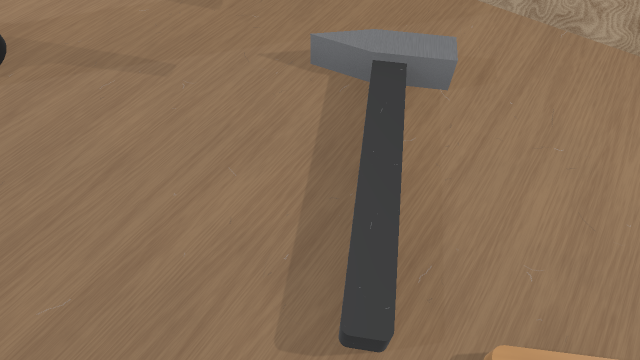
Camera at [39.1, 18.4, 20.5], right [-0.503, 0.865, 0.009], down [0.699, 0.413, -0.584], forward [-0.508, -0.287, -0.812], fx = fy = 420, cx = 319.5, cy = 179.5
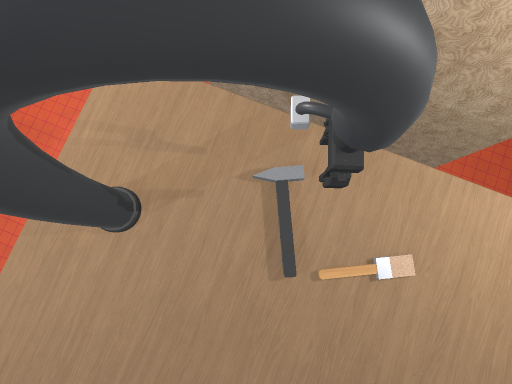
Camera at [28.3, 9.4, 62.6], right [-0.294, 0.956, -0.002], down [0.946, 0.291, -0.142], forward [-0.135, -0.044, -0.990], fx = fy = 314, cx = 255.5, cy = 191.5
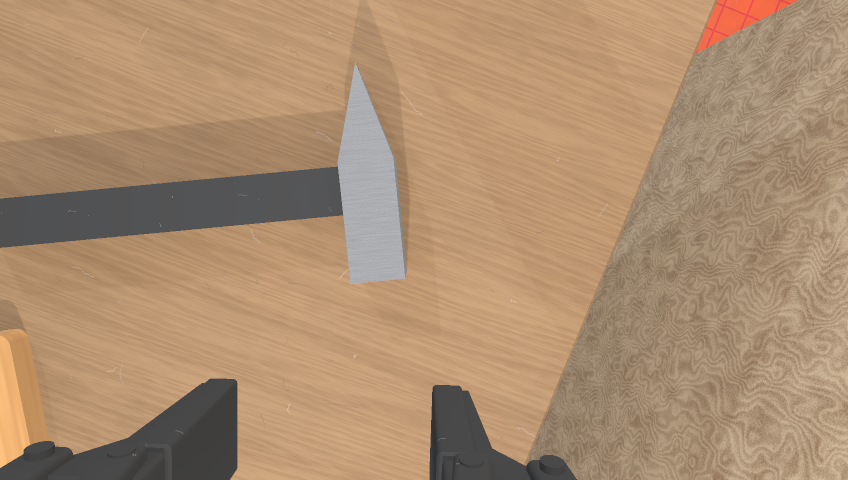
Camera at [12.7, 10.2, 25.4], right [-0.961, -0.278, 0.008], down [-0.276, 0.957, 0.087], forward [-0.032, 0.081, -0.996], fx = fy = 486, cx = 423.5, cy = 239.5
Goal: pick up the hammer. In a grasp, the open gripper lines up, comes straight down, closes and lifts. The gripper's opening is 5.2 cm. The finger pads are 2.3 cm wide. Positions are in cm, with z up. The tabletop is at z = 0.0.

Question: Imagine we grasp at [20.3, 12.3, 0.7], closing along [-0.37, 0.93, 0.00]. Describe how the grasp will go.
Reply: It's held firmly, and lifts cleanly.
